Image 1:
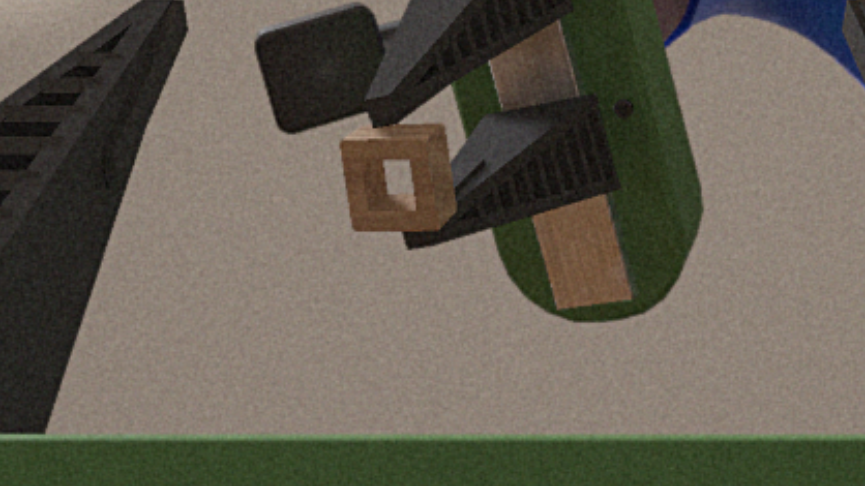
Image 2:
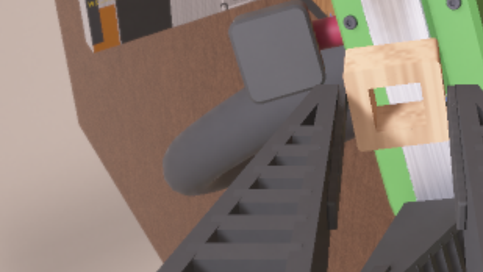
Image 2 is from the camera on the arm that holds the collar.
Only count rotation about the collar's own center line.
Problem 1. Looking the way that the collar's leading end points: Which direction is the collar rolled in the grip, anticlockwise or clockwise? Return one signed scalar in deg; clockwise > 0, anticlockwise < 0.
-8.4
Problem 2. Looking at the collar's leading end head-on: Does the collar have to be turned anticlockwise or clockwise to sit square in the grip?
Anticlockwise
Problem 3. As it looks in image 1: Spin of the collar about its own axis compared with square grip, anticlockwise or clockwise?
Clockwise
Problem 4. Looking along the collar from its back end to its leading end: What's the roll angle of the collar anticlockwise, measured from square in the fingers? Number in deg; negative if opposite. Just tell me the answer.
8.4
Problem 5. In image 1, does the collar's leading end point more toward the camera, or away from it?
Toward
